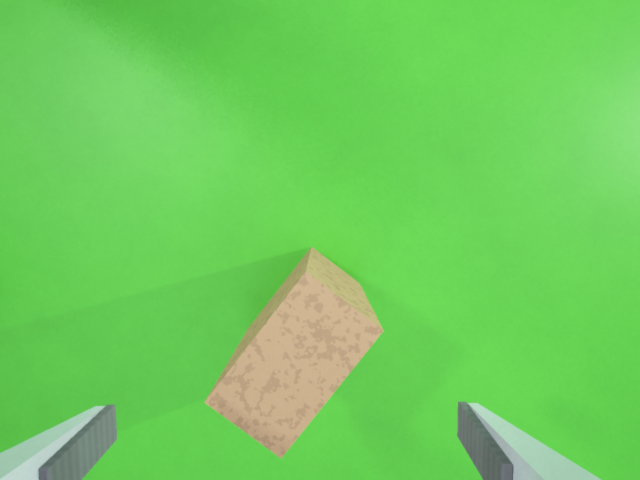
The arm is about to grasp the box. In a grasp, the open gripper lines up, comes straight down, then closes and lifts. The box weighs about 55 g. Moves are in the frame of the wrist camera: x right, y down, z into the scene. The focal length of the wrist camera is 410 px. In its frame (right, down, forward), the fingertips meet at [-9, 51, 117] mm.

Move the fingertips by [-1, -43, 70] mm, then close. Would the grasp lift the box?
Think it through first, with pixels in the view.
Open fingertips: [191, 259] and [403, 258]
Their height above the table: 58 mm
Way in: clear.
The fingers overlap it by 36 mm from their tips.
They meet a corner or a slope.
That's too steep for friction to hold.
Answer: No.

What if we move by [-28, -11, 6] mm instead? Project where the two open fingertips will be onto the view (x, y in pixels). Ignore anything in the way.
[34, 376] and [356, 374]
